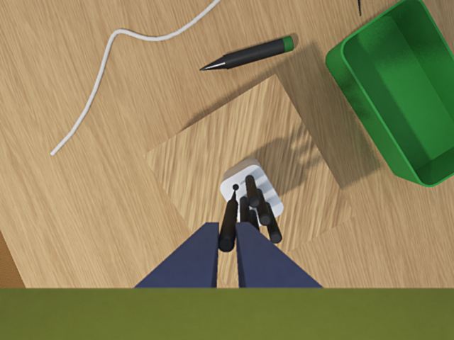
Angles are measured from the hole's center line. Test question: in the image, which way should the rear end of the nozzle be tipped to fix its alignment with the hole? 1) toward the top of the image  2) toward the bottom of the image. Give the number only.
2
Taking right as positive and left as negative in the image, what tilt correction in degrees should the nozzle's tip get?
-2°
